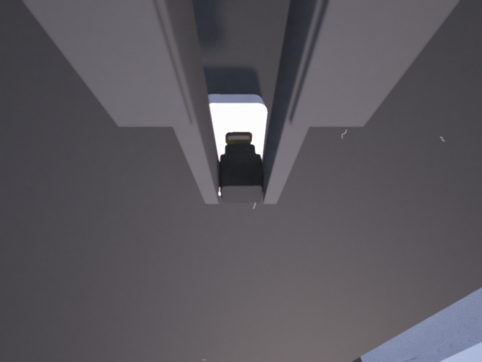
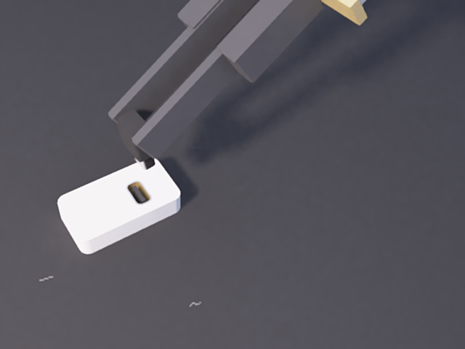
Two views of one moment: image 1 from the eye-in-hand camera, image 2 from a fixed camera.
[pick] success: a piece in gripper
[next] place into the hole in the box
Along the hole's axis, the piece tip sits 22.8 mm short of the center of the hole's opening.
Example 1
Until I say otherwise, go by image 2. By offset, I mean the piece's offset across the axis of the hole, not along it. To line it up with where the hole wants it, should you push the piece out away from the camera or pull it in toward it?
Pull in

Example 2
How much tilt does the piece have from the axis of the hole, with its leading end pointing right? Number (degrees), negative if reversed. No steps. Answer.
+8

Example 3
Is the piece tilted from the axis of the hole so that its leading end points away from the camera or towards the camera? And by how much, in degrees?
towards, 2°

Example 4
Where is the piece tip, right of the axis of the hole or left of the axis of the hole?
right

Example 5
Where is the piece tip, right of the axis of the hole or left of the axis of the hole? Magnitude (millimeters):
right, 4.7 mm
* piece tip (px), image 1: (239, 149)
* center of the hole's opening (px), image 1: (238, 138)
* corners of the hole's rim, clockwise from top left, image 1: (225, 131), (253, 131), (252, 144), (224, 145)
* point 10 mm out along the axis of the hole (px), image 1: (240, 147)
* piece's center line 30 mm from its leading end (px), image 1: (241, 194)
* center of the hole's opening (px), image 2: (138, 192)
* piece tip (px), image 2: (144, 160)
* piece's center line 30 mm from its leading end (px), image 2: (133, 122)
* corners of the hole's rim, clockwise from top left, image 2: (125, 186), (138, 180), (152, 199), (138, 205)
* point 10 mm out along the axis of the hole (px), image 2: (137, 181)
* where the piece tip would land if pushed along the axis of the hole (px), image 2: (146, 185)
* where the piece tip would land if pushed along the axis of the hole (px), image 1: (235, 128)

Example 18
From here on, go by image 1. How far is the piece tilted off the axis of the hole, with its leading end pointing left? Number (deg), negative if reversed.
-6

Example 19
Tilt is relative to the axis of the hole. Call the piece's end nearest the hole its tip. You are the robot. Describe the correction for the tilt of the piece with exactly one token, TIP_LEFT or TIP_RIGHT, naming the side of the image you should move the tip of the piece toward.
TIP_LEFT
